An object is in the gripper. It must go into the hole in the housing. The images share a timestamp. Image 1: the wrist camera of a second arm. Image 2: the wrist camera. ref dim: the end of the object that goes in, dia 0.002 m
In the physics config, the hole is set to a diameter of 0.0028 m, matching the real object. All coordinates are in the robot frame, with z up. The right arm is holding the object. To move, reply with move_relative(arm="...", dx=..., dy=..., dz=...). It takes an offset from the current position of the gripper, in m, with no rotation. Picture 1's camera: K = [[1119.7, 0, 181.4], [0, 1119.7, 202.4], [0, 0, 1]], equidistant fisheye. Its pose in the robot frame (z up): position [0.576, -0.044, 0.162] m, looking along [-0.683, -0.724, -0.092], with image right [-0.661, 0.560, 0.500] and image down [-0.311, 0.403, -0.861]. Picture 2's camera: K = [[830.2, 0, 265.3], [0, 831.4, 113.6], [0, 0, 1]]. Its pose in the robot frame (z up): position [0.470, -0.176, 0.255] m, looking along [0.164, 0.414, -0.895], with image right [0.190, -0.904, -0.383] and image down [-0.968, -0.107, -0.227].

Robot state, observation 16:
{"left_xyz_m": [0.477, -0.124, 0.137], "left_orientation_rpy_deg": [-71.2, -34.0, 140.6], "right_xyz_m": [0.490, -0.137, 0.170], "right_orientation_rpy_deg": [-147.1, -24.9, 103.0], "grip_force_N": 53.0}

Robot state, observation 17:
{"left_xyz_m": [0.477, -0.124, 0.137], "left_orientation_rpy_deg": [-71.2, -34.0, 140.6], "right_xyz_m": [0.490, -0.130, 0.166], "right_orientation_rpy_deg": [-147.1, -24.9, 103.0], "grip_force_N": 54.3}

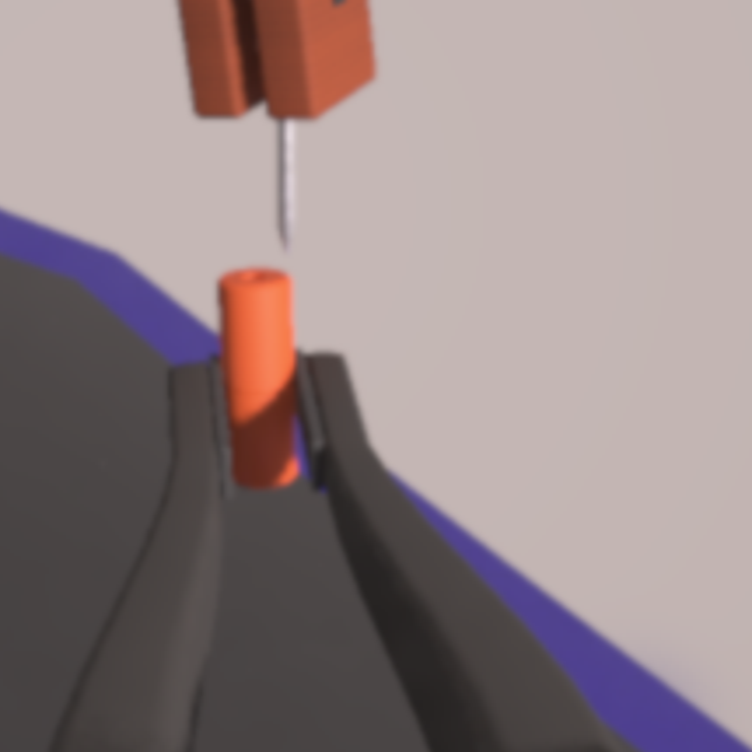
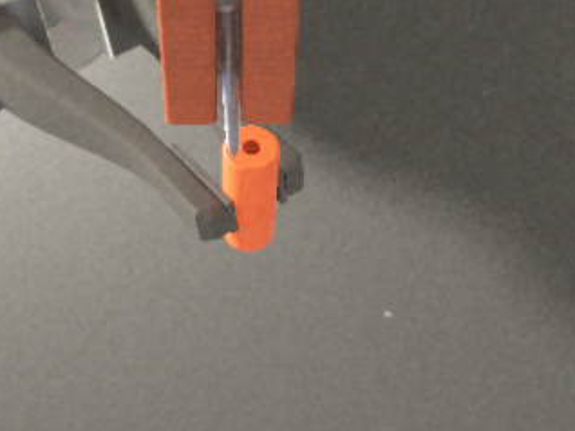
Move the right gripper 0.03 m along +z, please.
move_relative(arm="right", dx=0.000, dy=0.000, dz=0.030)

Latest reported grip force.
54.3 N

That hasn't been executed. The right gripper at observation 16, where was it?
[0.490, -0.137, 0.170]
